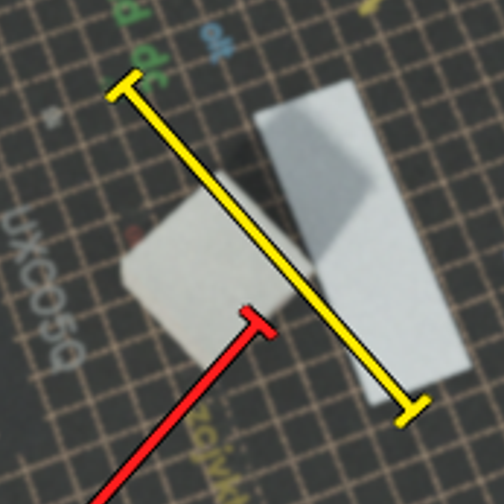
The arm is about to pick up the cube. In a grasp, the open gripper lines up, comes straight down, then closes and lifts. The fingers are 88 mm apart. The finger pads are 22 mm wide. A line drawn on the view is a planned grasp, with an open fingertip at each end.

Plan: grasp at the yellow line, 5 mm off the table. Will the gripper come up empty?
No.
